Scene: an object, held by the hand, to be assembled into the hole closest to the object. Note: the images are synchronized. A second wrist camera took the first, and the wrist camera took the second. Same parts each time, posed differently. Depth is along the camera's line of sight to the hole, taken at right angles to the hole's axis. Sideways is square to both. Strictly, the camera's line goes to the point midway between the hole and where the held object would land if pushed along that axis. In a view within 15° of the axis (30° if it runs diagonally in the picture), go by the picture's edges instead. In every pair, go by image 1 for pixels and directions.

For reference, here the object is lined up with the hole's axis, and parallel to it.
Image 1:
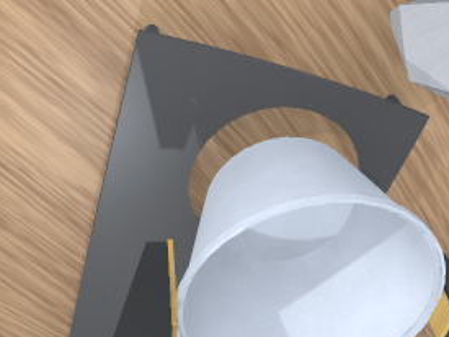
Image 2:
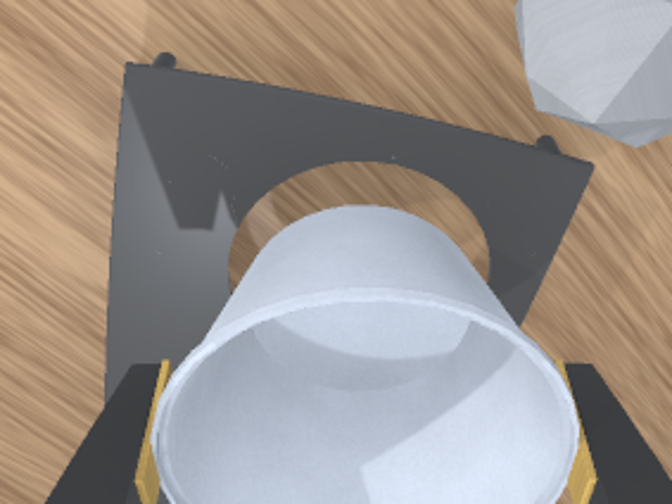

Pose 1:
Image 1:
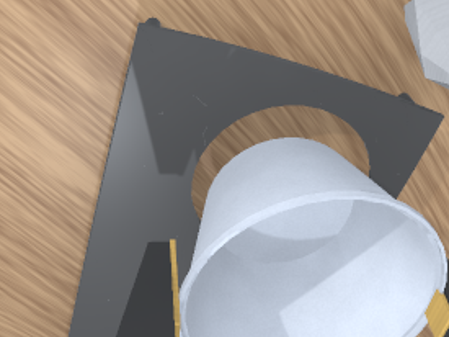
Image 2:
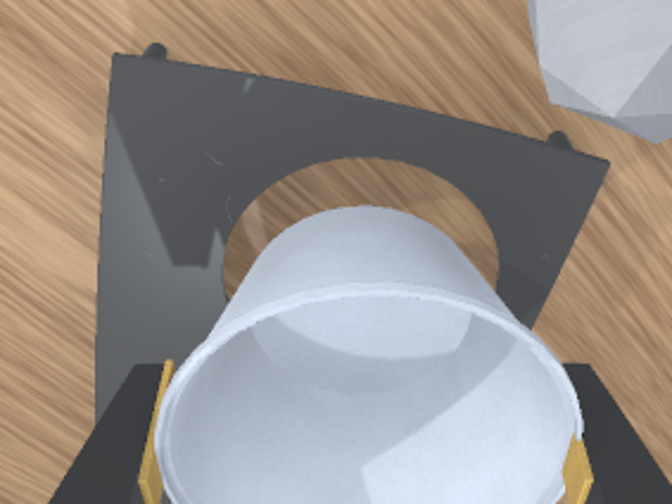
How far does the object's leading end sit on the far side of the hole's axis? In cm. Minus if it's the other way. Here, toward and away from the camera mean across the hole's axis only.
0.50

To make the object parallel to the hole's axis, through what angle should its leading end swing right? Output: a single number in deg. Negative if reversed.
1

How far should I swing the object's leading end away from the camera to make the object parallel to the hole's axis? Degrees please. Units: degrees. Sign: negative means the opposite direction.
-1

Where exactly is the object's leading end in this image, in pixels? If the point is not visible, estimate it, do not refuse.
(282, 205)

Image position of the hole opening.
(283, 188)

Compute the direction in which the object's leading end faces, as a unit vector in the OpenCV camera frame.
[0.00, -0.69, 0.72]

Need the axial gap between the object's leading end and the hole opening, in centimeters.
0.22 cm

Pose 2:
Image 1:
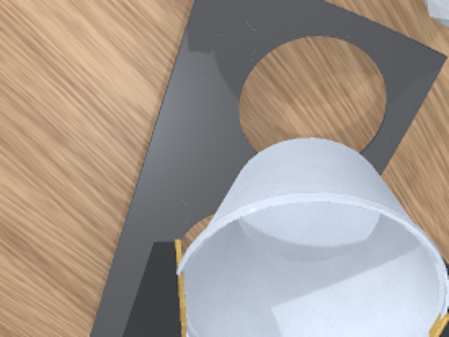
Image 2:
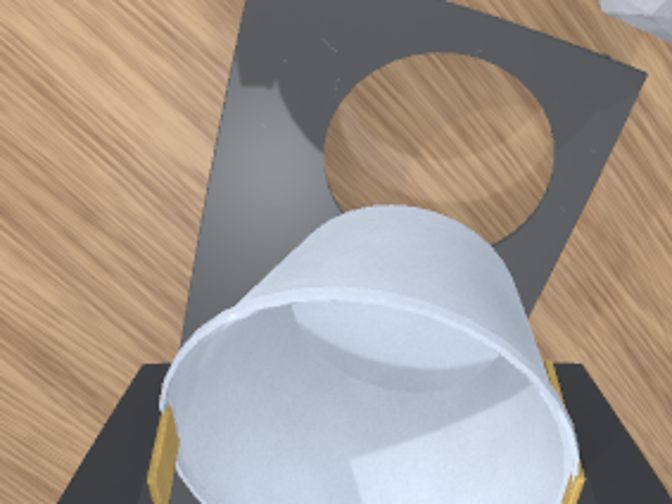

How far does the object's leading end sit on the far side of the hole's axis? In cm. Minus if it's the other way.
0.61

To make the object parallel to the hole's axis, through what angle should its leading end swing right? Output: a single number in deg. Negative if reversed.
-9

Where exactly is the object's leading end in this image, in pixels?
(308, 205)

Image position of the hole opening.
(315, 109)

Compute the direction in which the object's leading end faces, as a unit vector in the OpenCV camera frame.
[0.22, -0.70, 0.68]

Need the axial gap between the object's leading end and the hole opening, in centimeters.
4.77 cm

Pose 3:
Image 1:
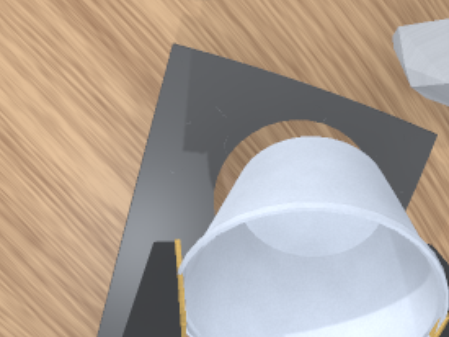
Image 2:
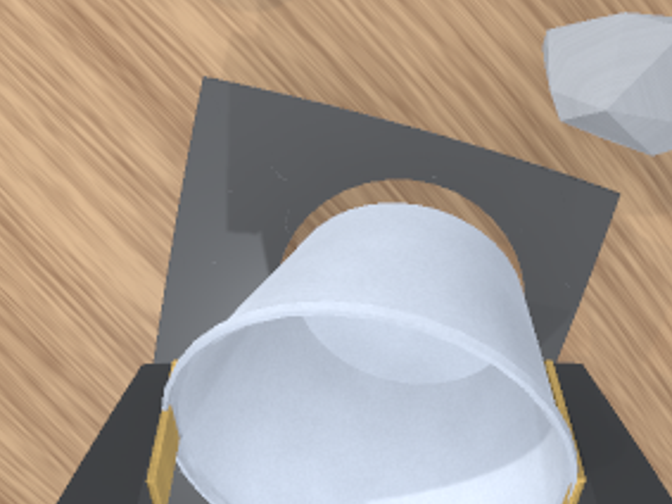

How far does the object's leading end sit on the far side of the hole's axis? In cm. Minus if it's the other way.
-0.50

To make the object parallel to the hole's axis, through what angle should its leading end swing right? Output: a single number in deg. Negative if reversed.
-16

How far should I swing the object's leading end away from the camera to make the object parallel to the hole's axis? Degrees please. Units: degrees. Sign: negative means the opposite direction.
14

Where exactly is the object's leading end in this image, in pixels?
(312, 202)

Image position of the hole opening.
(296, 202)

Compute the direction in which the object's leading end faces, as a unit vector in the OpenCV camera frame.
[0.23, -0.73, 0.64]

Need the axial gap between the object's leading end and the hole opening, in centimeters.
1.73 cm

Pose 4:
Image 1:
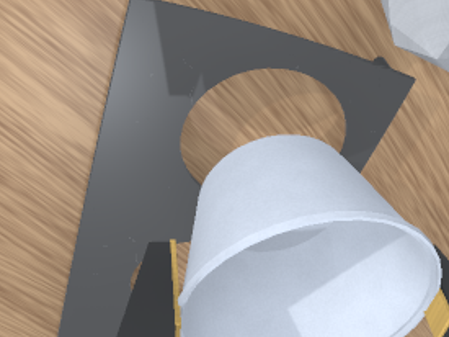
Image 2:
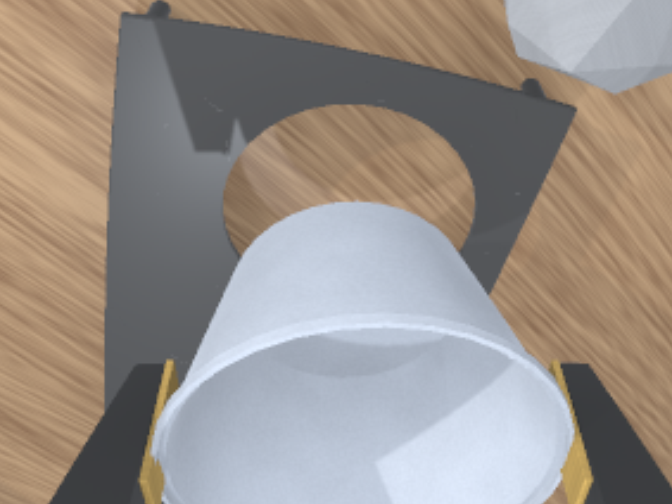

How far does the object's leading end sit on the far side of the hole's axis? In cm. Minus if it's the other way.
0.33

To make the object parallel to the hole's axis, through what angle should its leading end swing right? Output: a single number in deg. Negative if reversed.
3

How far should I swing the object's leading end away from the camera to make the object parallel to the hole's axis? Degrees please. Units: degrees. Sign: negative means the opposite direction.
1

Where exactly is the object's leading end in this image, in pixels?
(276, 198)

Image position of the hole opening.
(265, 143)

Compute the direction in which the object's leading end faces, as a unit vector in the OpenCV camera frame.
[-0.04, -0.77, 0.64]

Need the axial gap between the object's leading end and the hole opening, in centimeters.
2.57 cm
